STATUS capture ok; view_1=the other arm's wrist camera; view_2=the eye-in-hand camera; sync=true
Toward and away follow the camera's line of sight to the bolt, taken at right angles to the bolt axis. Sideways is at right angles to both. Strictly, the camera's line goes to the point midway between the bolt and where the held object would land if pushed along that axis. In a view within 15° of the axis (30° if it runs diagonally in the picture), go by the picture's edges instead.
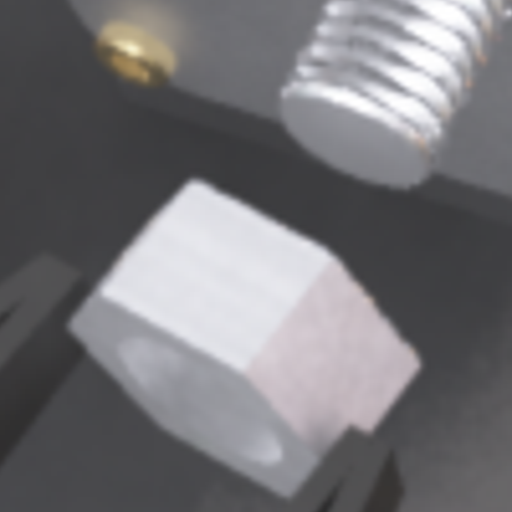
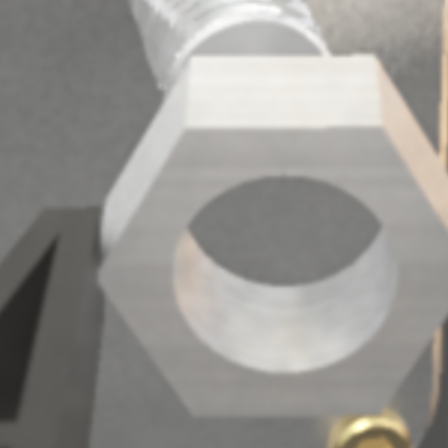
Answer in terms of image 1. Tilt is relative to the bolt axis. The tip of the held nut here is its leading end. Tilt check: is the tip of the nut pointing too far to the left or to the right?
right

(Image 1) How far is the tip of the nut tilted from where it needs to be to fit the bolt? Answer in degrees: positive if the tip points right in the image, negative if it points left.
+11°

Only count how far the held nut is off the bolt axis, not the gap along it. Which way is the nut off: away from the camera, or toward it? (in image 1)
away

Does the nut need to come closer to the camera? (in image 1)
Yes.

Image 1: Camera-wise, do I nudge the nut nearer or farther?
nearer
